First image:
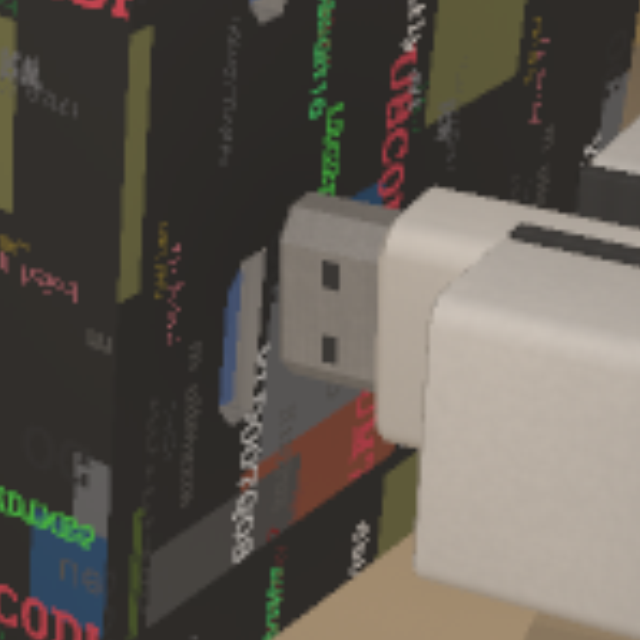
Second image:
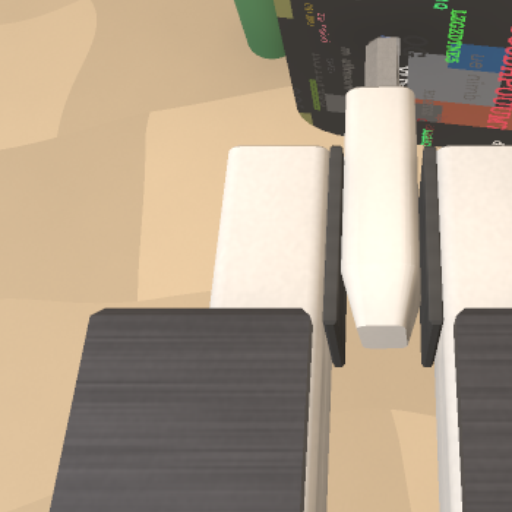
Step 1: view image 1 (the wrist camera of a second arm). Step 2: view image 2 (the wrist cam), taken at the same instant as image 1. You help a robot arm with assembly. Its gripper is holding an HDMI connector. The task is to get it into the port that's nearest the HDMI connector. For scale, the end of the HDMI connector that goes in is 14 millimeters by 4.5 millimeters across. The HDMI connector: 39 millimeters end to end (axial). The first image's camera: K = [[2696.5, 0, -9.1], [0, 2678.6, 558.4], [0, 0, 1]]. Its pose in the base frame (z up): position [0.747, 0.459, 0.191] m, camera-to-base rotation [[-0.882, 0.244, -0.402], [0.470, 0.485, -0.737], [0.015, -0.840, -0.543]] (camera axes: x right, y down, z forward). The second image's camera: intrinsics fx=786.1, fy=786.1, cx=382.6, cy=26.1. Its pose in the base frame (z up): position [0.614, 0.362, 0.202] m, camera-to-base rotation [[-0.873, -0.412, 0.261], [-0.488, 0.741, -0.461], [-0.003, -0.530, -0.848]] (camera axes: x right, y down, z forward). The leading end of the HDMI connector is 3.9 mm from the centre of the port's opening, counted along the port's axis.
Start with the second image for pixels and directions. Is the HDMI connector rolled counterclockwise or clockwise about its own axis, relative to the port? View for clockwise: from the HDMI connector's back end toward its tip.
Counterclockwise
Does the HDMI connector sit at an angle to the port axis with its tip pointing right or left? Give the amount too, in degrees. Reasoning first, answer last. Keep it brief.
Tip at [383, 62]
30 mm back along its center line: [383, 262]
If it were straight, that would be at [356, 264]
The difference has a component of 26.0 px right
At about 7.81 px/mm, that's 26.0 / 7.81 = 3.3 mm
Its back end leans asin(3.3 / 30) = 6° that way, so its tip points left
=> Left, 6°
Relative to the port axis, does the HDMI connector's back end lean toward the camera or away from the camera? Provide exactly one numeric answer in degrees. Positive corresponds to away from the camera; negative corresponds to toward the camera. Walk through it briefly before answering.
If it were straight, the HDMI connector would be seen about 61° from end-on
It's seen about 58° from end-on
Its back end leans 61 - 58 = 3° toward the camera, so its tip points away from the camera
=> -3
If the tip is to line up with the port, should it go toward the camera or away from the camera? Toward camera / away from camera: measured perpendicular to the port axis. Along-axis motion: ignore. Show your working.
The second image: tip at [383, 62], port at [384, 59]
The first image: tip at [291, 287], port at [241, 342]
Let g be the gap along the axis, d the offset away from the second image's camera, and s the offset to the right in the second image
s ≈ -0.2 mm
In the second image it looks 0.5 mm out along the axis: 0.87 g + 0.49 d = 0.5
In the first image it looks -5.1 mm across the axis (down is positive): 0.88 d - 0.48 s = -5.1
Solving: g = 3.9 mm, d = -5.9 mm
=> Away
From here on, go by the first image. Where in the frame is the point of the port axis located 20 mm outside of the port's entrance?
[469, 428]
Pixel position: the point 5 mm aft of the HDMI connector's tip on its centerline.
[353, 301]
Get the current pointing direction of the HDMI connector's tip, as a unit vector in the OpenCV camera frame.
[-0.84, -0.26, 0.48]
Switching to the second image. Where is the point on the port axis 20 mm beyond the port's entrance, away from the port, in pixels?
[368, 179]
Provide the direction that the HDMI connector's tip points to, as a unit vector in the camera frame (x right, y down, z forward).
[0.00, -0.82, 0.57]
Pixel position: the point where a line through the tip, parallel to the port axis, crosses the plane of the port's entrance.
[386, 40]
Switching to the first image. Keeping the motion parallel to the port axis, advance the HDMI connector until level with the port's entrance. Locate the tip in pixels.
[248, 271]
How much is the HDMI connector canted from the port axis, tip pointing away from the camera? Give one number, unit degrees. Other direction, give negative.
-4
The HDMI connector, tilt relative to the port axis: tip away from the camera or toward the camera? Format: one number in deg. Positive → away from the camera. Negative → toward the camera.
-4
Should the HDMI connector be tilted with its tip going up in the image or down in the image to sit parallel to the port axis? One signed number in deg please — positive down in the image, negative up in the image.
-6
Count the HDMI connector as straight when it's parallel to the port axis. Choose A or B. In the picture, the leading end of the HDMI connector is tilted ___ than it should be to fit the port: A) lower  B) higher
A
